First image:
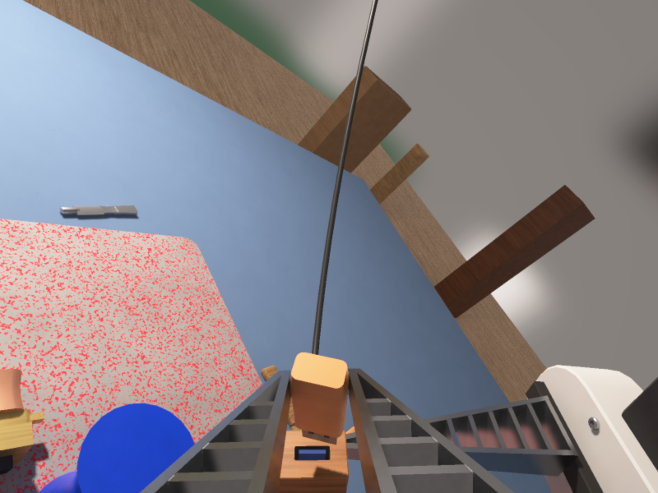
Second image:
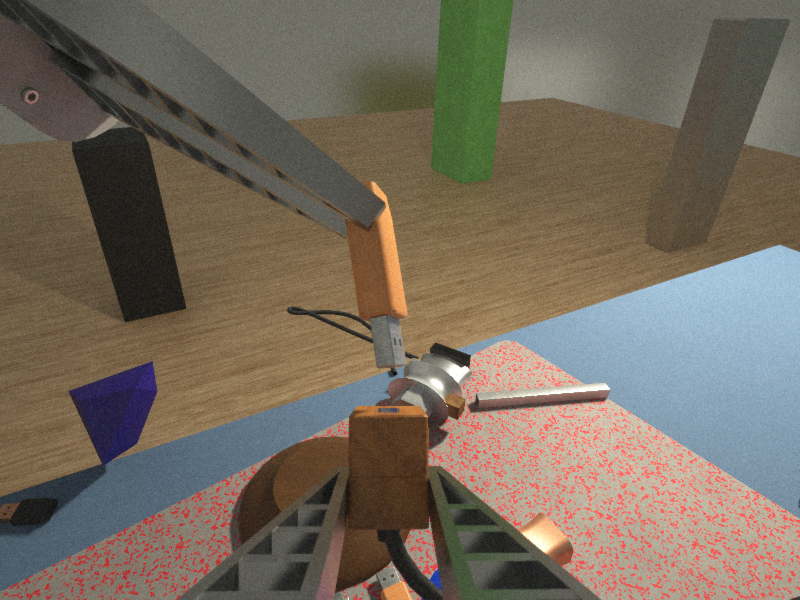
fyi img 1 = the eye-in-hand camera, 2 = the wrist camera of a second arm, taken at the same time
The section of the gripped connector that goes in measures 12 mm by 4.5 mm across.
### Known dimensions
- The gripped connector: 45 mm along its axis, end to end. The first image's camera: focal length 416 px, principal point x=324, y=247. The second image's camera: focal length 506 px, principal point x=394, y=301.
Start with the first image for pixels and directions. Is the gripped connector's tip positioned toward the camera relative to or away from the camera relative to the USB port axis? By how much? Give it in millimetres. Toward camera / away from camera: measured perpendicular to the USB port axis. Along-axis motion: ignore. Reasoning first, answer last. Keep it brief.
The first image: tip at x=320, y=434, USB port at x=312, y=453
The second image: tip at x=392, y=366, USB port at x=388, y=410
Let g be the gap along the axis, d the offset away from the first image's camera, and s the offset to the right in the first image
s ≈ 2.6 mm
In the first image it looks 5.8 mm out along the axis: 0.46 g + 0.89 d - 0.01 s = 5.8
In the second image it looks 10.2 mm out along the axis: 1.0 g - 0.01 d - 0.09 s = 10.2
Solving: g = 10.4 mm, d = 1.1 mm
Answer: 1.1 mm away
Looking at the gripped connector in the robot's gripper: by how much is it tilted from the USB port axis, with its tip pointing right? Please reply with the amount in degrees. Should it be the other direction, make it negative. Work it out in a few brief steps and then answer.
Tip at x=320, y=434
30 mm back along its center line: x=319, y=394
If it were straight, that would be at x=324, y=380
The difference has a component of 3.5 px left
At about 3.37 px/mm, that's 3.5 / 3.37 = 1.0 mm
Its tail end leans asin(1.0 / 30) = 2° that way, so its tip points right
Answer: 2
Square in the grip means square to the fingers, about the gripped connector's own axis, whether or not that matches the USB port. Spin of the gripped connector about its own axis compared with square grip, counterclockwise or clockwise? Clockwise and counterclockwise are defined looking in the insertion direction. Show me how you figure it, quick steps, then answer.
Across its tip, its midline runs from x=303, y=430 to x=337, y=438
Square in the fingers, that would run from x=303, y=434 to x=338, y=433
So it's rolled about 15° clockwise
Answer: Clockwise
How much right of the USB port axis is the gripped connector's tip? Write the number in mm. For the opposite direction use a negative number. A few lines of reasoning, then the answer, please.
Tip at x=320, y=434, USB port at x=312, y=453
Gap along the axis ≈ 10.5 mm
Pushed straight in, it lands at x=319, y=450
Its miss has a component of 7.3 px right
Scale that way ≈ 2.8 px/mm
Offset = 7.3 / 2.8 = 2.6 mm
Answer: 2.6
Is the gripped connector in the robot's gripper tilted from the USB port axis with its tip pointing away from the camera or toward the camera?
Away
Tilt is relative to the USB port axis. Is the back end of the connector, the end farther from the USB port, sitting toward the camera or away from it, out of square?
Toward the camera
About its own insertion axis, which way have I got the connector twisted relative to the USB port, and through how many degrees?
Clockwise, through 15 degrees.
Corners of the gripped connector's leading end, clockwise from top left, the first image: x=305, y=423, x=339, y=432, x=336, y=445, x=302, y=436
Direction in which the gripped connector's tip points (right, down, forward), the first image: [0.00, 0.71, 0.71]
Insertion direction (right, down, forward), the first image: [-0.04, 0.81, 0.59]
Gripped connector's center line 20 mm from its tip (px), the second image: x=379, y=286
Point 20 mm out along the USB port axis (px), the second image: x=388, y=328
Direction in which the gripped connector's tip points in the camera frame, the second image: [0.16, 0.97, -0.16]
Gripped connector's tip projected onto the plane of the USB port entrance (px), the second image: x=392, y=411
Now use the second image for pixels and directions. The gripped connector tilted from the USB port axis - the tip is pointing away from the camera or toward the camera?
Toward
